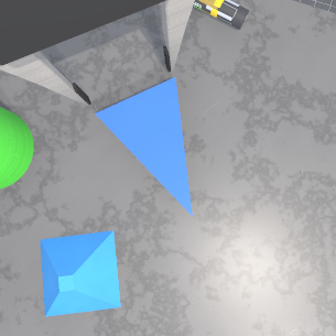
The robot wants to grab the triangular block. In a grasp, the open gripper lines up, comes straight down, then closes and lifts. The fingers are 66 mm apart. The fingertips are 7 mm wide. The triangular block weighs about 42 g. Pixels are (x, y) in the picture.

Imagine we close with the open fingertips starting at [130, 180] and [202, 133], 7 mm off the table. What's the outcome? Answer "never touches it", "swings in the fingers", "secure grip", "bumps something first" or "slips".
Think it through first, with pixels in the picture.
Way in: clear.
The fingers overlap it by 6 mm from their tips.
Width at the pads: 34 mm
Once gripped, the pads press on it about 20° from head-on.
Weight: about 42 g
Center of mass: [154, 136], 18 mm horizontally from the middle of where it's gripped
The pads can hold that.
Answer: secure grip
